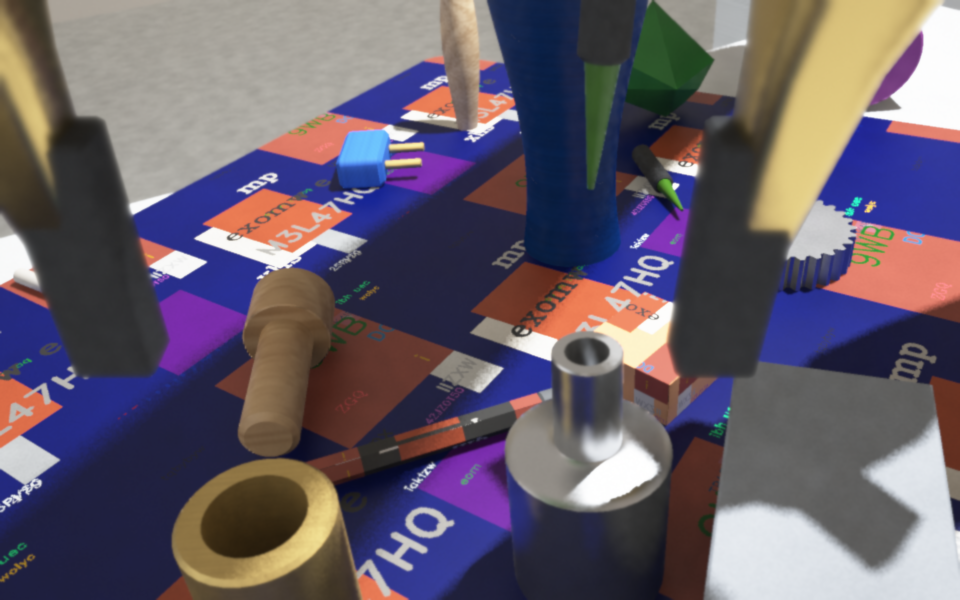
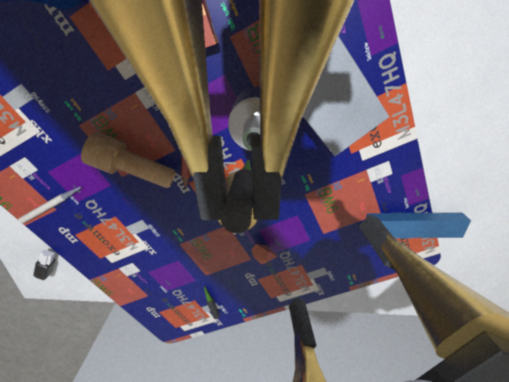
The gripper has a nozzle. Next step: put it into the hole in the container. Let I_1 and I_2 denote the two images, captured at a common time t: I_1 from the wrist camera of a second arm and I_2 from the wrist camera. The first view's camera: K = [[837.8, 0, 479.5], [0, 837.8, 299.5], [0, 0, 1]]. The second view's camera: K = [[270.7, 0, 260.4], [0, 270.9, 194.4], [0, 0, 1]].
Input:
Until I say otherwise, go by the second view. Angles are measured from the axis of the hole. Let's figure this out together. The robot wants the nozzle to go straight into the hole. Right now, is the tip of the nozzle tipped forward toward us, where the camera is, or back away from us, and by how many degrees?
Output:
Back away from us, 7 degrees.

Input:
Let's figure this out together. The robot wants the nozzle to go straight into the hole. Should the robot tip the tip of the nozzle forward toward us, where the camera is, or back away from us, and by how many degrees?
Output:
Forward toward us, 7 degrees.

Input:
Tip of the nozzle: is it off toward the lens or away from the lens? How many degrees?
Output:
Away from the lens, 7°

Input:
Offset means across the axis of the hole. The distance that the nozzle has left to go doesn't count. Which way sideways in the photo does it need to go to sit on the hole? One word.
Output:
right

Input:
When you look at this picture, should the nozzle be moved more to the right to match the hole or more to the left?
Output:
right

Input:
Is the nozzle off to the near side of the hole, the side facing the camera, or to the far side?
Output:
near

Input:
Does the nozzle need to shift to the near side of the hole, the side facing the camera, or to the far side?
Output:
far
